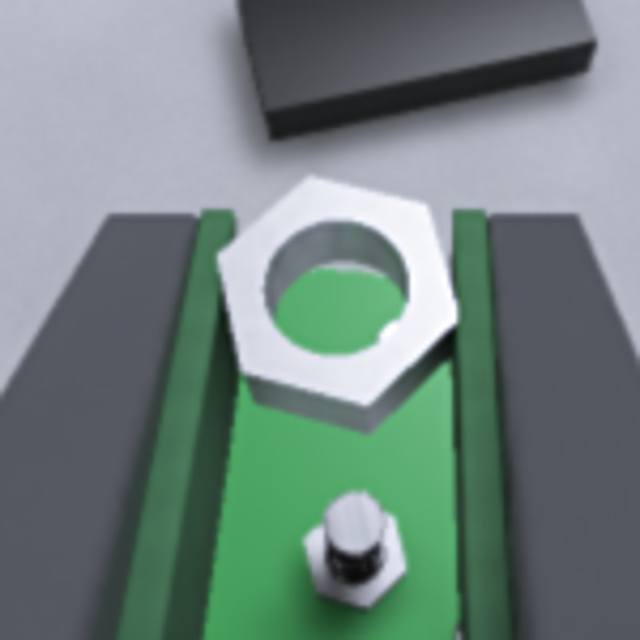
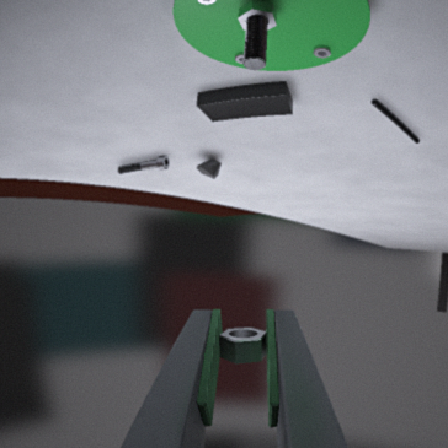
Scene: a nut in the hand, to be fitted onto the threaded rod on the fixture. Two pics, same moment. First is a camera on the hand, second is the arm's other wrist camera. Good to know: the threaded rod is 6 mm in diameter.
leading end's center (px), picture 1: (342, 325)
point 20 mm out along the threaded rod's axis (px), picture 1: (353, 475)
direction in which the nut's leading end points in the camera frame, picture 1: [-0.01, 0.44, 0.90]
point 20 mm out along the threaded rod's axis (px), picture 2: (250, 128)
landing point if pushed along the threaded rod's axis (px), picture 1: (351, 559)
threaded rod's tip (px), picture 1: (354, 522)
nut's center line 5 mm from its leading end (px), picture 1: (337, 287)
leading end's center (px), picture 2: (243, 333)
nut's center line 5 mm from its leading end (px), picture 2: (243, 354)
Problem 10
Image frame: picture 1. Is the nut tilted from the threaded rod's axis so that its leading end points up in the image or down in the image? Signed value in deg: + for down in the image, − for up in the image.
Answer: 1
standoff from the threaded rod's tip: 68 mm
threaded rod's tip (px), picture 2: (254, 64)
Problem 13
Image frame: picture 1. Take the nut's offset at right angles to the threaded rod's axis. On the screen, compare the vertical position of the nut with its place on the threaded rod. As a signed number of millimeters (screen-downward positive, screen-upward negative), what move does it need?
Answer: -3 mm
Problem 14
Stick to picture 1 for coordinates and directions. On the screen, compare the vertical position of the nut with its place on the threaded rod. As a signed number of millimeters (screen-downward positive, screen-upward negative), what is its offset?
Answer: +3 mm
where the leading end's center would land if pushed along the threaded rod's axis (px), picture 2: (255, 57)
